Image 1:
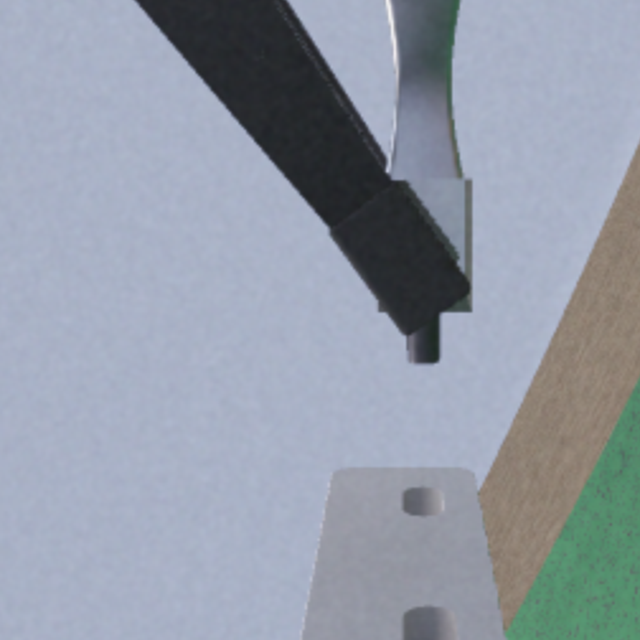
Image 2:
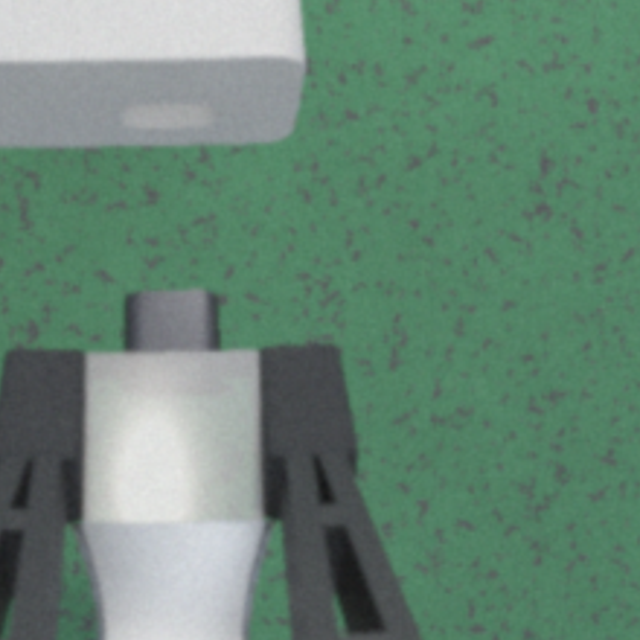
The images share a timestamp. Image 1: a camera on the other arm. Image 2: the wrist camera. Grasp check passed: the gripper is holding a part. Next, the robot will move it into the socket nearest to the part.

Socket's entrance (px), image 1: (423, 501)
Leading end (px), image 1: (423, 356)

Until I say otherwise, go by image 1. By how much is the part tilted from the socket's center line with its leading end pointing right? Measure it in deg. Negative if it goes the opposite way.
0
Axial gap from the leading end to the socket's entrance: 23.9 mm
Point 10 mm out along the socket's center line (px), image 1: (423, 442)
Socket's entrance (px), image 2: (168, 116)
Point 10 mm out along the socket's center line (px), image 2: (170, 189)
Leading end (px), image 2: (171, 296)

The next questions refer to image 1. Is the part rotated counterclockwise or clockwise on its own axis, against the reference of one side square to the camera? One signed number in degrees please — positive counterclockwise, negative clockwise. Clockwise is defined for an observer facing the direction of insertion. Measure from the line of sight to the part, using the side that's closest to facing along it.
1
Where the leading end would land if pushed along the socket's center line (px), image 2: (168, 116)
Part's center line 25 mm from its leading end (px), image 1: (422, 193)
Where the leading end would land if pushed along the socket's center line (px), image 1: (423, 501)
